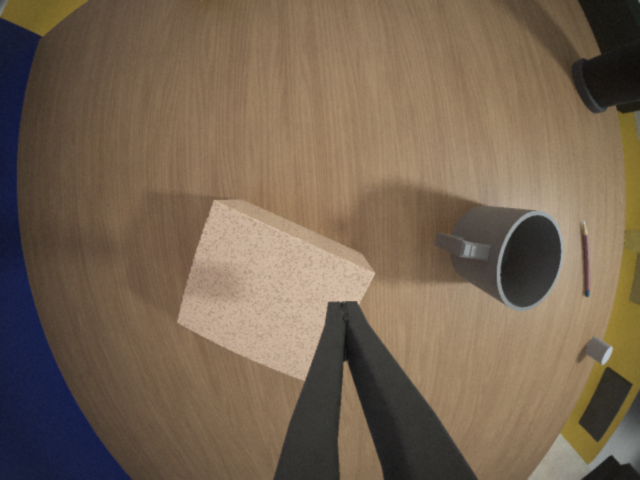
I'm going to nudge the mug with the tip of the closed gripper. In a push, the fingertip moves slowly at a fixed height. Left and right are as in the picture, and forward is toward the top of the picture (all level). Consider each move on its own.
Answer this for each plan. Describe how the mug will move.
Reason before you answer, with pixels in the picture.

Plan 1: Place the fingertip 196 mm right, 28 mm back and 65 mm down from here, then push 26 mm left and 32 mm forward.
Center of mass: (496, 250)
Path: (525, 300) to (513, 271)
Looking along the push, its line passes 1 mm left of the center of mass.
That leaves almost no lever to turn it.
Answer: It slides along with almost no turn.

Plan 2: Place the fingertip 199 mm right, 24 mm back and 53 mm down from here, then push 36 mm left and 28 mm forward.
Center of mass: (496, 250)
Path: (535, 300) to (516, 275)
Looking along the push, its line passes 10 mm left of the center of mass.
Pushing on the left turns it clockwise.
Answer: It slides, and turns clockwise by about 10° (seen from above).

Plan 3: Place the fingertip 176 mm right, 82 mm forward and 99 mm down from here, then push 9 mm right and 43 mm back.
Center of mass: (496, 250)
Path: (503, 189) to (508, 230)
Looking along the push, its line passes 32 mm left of the center of mass.
Pushing on the left turns it clockwise.
Answer: It slides, and turns clockwise by about 20° (seen from above).

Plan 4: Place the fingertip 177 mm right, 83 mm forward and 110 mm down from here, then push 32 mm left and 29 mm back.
Center of mass: (496, 250)
Path: (498, 188) to (474, 214)
Looking along the push, its line passes 31 mm right of the center of mass.
Pushing on the right turns it counterclockwise.
Answer: It slides, and turns counterclockwise by about 25° (seen from above).

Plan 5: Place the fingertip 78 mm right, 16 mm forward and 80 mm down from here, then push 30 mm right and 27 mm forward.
Center of mass: (496, 250)
Path: (425, 258) to (457, 228)
Looking along the push, its line passes 48 mm left of the center of mass.
Pushing on the left turns it clockwise.
Answer: It slides, and turns clockwise by about 25° (seen from above).
